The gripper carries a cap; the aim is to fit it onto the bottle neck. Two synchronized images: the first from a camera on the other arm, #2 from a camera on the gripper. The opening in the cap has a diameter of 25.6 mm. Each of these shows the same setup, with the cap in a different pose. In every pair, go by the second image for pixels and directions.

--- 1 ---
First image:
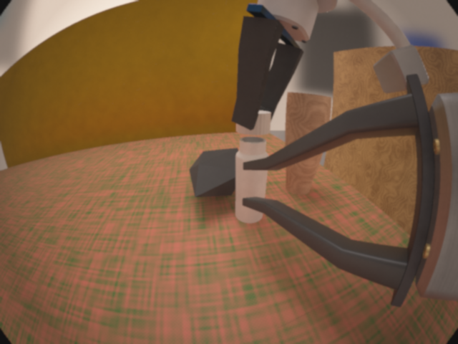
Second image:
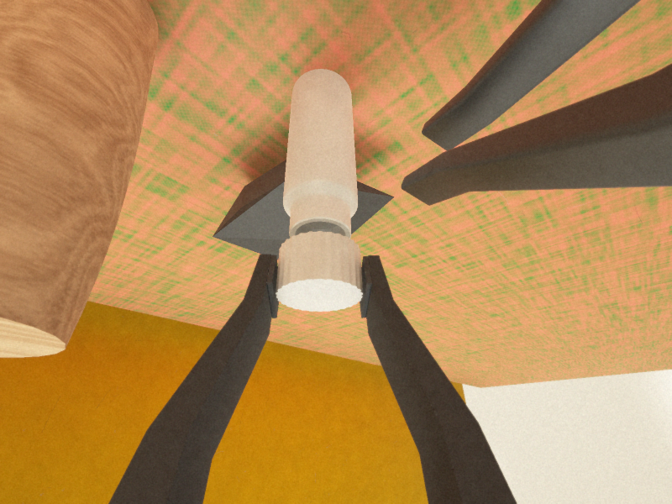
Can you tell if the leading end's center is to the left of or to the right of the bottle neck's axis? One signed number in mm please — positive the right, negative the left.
0.0
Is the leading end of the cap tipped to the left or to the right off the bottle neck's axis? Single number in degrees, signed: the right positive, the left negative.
0
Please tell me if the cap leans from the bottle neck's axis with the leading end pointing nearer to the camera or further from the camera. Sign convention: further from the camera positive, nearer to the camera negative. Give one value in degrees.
0
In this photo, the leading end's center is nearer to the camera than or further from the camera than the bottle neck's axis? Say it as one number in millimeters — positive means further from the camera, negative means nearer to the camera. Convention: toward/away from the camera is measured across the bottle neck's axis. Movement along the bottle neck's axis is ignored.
0.0
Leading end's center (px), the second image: (320, 253)
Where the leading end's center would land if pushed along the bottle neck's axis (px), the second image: (320, 236)

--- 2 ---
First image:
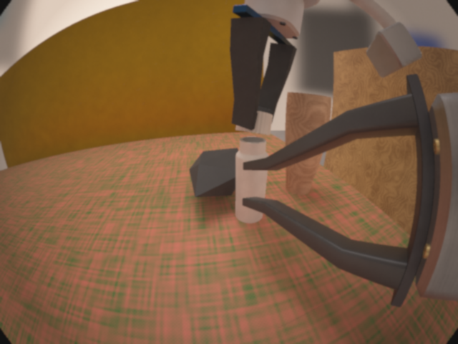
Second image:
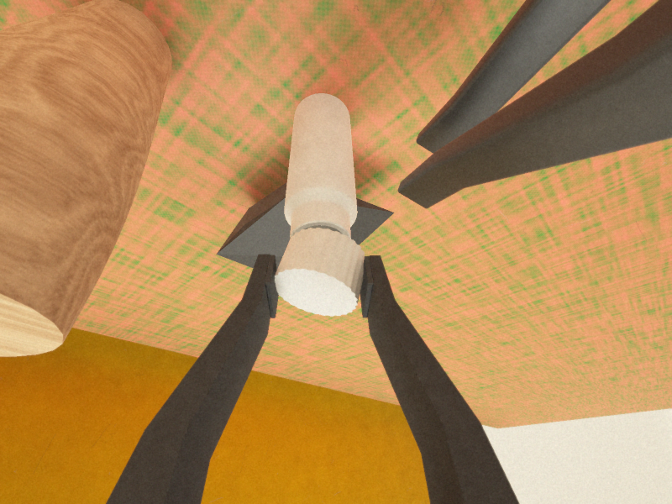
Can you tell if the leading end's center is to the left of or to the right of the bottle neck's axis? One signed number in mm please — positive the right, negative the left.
2.7
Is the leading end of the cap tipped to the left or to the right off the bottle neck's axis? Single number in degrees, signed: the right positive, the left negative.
14
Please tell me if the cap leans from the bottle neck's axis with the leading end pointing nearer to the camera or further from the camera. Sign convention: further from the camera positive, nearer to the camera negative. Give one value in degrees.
0
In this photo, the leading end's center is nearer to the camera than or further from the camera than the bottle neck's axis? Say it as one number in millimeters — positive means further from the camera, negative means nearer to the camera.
-1.0
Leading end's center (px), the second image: (327, 255)
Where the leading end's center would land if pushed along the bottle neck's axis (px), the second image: (327, 240)

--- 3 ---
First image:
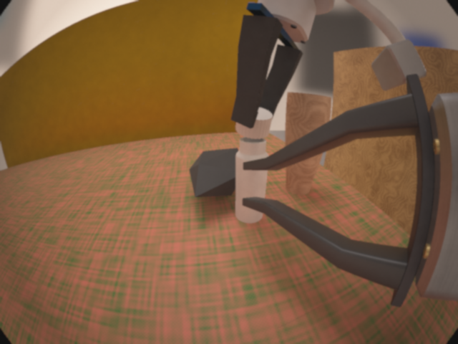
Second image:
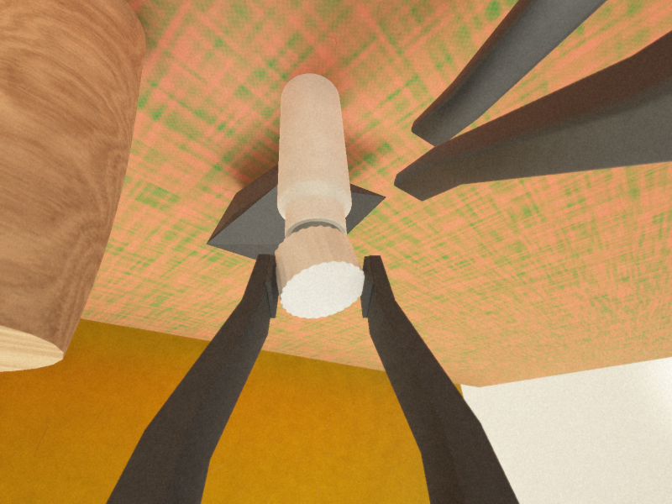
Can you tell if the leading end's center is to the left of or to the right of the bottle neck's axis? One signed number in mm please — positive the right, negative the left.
-1.5
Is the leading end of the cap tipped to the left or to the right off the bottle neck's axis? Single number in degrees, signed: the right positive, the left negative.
-11
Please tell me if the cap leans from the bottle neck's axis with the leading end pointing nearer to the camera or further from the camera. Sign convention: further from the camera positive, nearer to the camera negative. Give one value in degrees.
13
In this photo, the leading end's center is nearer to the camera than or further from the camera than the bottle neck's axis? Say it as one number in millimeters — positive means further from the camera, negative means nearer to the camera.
1.6
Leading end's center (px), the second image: (313, 256)
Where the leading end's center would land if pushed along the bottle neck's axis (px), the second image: (312, 238)

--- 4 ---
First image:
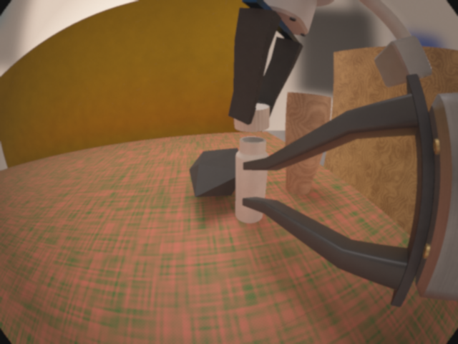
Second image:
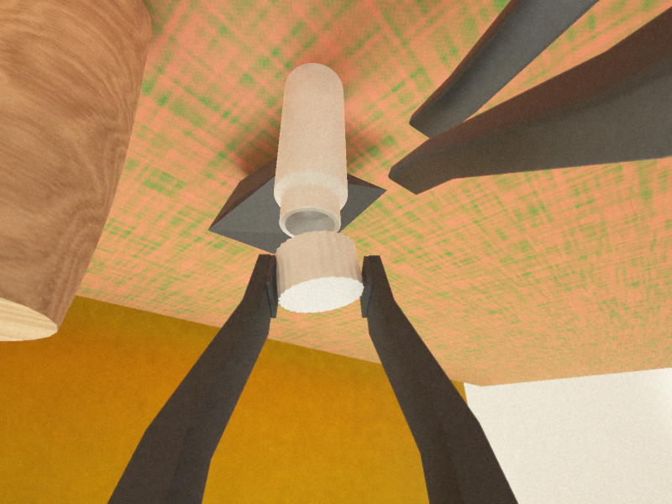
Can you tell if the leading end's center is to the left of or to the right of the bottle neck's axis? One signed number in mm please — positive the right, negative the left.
2.5
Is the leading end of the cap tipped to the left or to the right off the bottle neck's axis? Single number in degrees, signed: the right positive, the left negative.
-8
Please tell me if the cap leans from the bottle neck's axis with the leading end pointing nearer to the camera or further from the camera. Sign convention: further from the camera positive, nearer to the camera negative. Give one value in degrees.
1
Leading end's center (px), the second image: (315, 253)
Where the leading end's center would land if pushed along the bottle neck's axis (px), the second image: (316, 226)

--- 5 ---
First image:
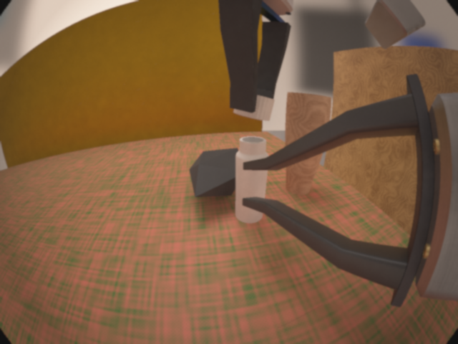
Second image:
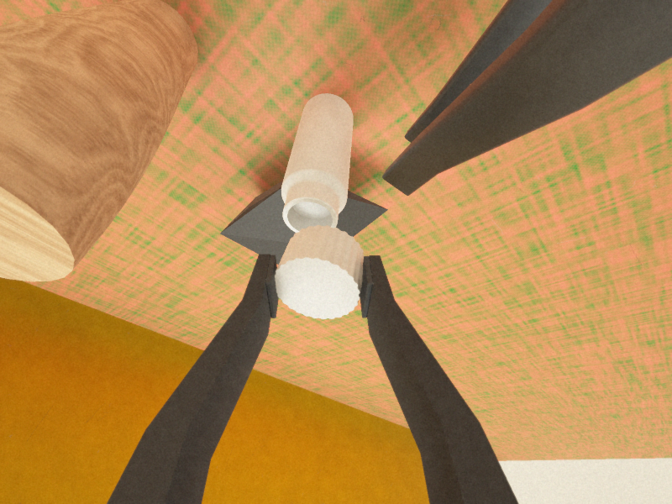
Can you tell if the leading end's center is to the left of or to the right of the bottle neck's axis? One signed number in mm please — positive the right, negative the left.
9.0
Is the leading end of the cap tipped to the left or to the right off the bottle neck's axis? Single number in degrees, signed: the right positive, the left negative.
7
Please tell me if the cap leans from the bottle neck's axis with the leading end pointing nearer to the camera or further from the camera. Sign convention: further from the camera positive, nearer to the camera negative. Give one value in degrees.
9
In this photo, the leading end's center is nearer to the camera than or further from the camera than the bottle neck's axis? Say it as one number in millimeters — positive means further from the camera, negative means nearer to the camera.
-3.7
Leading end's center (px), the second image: (325, 257)
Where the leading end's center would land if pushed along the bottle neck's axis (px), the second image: (330, 216)
